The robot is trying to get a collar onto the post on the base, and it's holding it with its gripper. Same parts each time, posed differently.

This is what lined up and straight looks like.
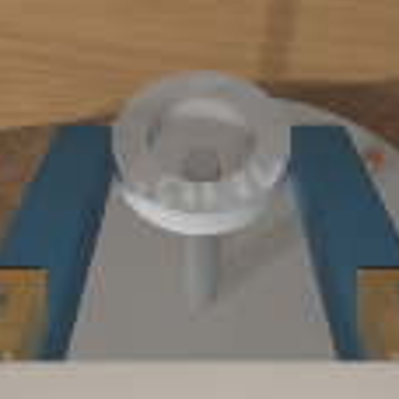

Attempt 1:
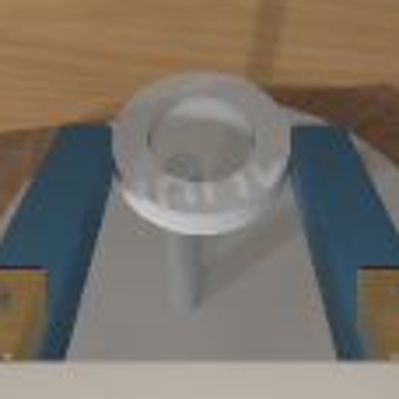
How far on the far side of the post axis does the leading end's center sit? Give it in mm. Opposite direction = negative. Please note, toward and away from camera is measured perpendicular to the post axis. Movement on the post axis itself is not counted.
0
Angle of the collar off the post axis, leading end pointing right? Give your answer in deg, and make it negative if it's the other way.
0.0
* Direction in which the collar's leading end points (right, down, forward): [0.00, 0.71, 0.70]

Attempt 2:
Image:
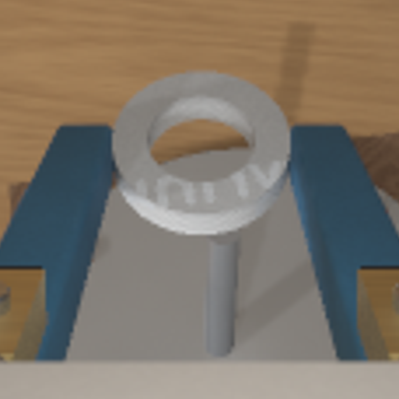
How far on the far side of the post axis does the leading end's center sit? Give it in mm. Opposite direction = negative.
0
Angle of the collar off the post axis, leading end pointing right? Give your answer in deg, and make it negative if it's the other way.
0.2
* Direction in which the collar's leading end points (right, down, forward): [0.00, 0.71, 0.70]

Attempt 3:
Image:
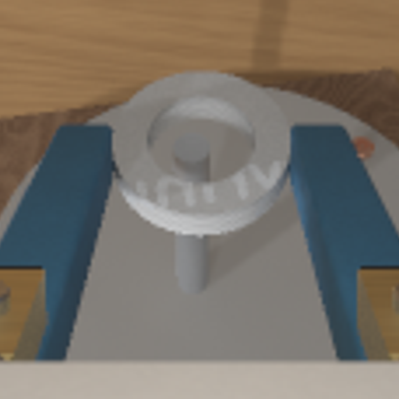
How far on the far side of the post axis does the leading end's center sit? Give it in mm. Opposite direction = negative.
-3
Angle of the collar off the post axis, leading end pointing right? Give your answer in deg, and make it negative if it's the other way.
0.0
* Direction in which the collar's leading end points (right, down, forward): [0.00, 0.70, 0.71]

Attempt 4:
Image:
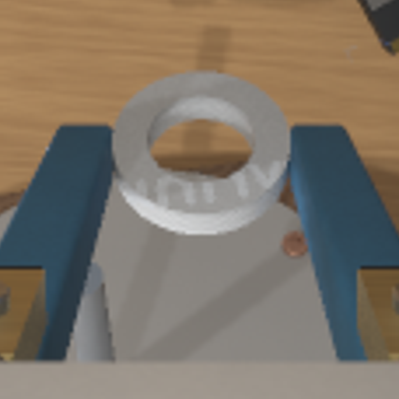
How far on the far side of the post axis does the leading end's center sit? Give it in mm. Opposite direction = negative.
19
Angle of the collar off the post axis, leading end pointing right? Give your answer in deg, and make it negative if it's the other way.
0.0
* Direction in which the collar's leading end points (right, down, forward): [0.00, 0.71, 0.70]

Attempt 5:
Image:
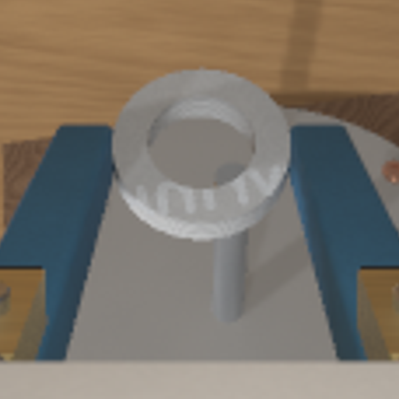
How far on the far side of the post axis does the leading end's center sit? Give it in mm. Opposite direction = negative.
2
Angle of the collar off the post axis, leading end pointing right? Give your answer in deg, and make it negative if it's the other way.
-0.9
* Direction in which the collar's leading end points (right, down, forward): [-0.01, 0.64, 0.77]

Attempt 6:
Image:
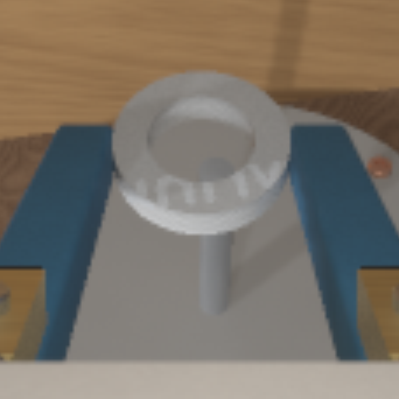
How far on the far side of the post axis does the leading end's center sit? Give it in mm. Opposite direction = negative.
-1
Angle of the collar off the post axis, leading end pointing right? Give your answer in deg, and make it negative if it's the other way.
0.0
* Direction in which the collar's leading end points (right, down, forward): [0.00, 0.71, 0.70]

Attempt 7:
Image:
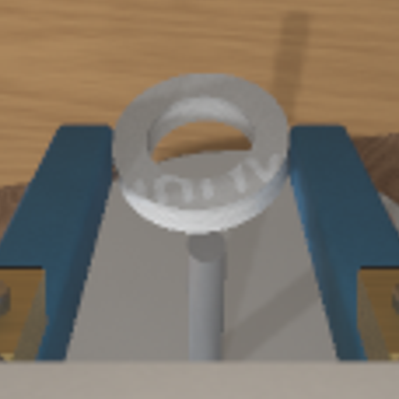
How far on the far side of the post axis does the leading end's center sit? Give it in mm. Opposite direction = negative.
14
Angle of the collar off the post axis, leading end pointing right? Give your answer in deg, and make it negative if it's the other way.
4.8
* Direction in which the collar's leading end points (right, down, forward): [0.08, 0.74, 0.67]
